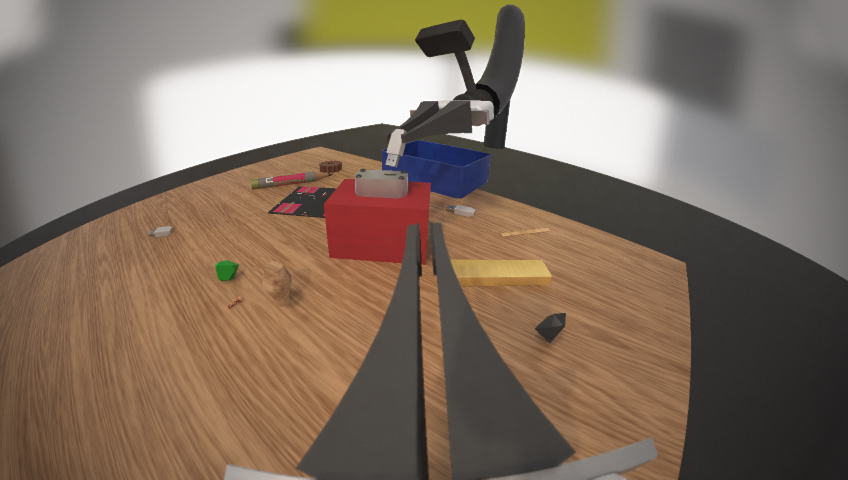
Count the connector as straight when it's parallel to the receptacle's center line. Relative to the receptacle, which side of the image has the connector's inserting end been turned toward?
Left
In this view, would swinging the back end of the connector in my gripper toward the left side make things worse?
No
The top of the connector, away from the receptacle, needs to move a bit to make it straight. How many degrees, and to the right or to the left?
14° to the left
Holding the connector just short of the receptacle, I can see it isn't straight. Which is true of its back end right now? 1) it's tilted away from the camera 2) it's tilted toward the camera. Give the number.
1
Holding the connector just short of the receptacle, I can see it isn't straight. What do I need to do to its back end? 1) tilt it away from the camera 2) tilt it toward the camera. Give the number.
2
